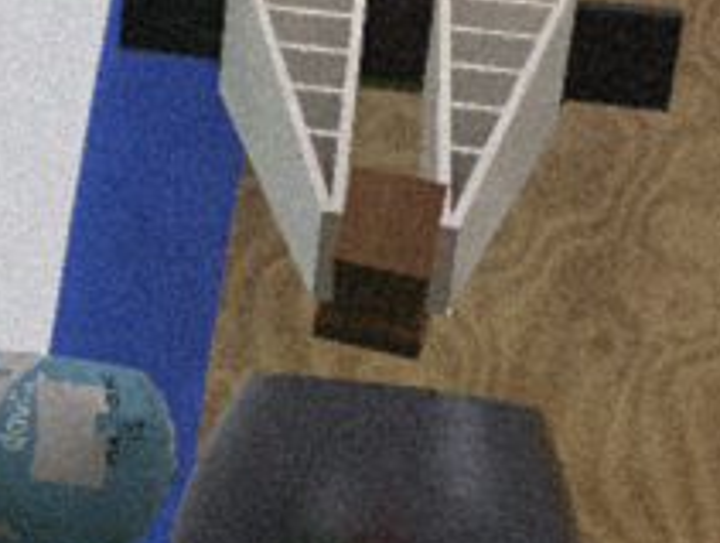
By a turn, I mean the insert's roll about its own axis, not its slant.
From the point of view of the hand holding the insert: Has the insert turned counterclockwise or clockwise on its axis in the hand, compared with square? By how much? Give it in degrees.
6° counterclockwise

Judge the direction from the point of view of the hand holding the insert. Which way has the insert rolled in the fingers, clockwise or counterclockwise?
Counterclockwise

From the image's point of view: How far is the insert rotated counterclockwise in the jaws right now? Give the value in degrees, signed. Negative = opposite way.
-6
